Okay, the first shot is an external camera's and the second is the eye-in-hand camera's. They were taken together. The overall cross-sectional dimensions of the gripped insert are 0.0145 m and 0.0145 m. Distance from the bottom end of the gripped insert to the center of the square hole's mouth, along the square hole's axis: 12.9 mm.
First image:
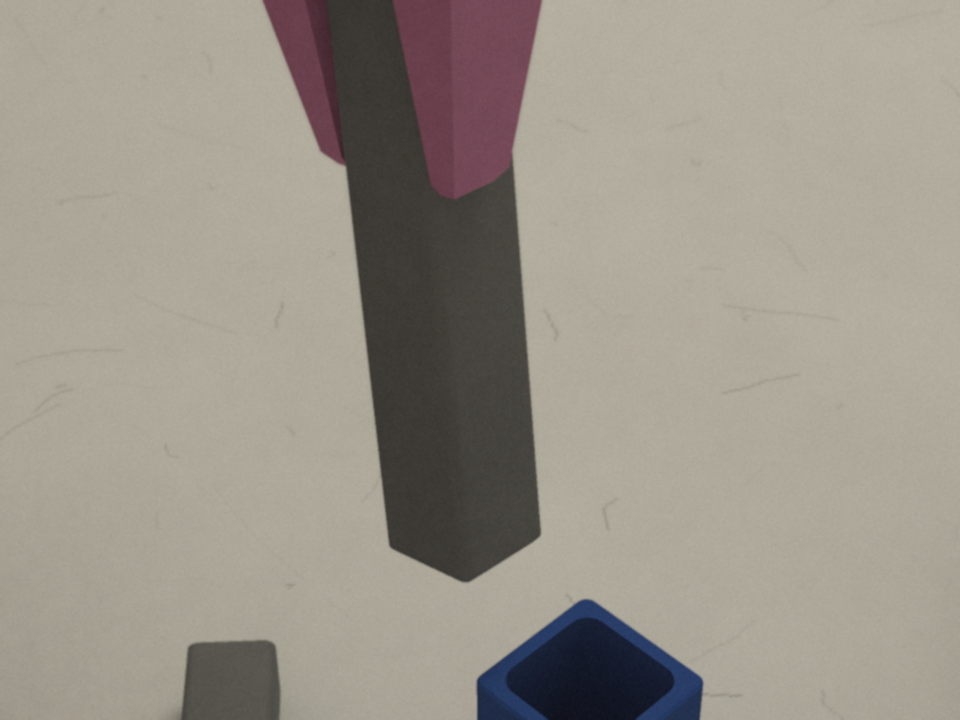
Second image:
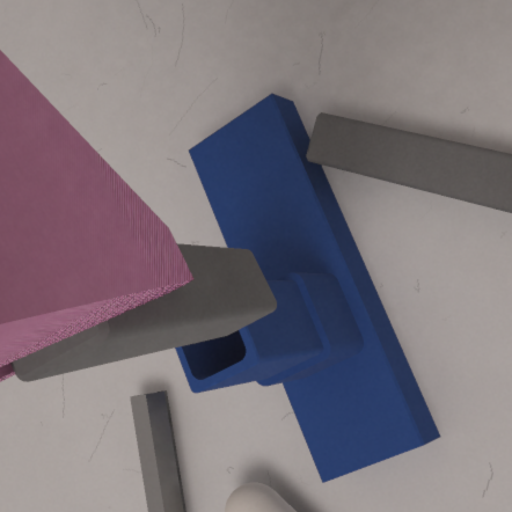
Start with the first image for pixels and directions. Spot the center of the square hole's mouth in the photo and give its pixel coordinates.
[589, 680]
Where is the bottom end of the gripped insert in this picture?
[465, 545]
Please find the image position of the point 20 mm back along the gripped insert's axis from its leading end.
[452, 404]
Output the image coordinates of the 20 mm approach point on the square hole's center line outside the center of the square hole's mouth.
[594, 568]
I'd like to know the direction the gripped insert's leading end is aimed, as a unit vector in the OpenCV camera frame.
[0.07, 0.89, 0.45]
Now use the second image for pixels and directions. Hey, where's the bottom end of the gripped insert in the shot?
[236, 292]
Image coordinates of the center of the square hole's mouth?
[209, 337]
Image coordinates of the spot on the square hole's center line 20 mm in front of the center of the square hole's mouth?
[157, 343]
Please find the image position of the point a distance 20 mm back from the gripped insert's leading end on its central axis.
[203, 295]
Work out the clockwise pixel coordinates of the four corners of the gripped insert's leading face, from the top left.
[198, 279], [248, 252], [275, 305], [224, 332]
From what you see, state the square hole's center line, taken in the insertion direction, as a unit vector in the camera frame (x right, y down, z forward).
[0.53, -0.02, 0.84]
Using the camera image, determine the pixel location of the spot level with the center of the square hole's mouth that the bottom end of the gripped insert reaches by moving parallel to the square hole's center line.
[266, 291]
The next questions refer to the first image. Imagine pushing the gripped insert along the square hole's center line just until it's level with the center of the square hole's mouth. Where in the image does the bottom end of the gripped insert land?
[466, 615]
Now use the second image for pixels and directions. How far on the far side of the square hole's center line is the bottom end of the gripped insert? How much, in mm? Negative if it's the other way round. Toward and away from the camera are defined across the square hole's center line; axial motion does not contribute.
-16.3
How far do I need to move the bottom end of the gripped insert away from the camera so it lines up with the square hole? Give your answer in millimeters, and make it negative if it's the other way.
+16.3
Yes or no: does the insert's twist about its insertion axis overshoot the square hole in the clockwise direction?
No
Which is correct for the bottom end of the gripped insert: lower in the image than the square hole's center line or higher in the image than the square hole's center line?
higher
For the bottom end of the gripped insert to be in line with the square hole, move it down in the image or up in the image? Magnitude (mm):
9.6 mm down
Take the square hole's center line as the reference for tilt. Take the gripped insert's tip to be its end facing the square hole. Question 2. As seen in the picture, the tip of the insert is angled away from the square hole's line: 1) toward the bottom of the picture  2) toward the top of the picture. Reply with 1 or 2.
2
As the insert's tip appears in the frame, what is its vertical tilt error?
Tip tilted up
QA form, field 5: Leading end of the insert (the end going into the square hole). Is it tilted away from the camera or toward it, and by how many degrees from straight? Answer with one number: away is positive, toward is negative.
13.6°
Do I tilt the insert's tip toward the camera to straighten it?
Yes.
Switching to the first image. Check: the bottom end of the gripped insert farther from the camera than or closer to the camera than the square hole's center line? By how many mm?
10.6 mm farther
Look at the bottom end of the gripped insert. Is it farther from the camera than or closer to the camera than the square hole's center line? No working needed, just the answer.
farther
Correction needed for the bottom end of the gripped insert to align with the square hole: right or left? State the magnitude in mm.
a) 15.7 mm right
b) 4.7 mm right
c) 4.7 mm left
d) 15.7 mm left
a
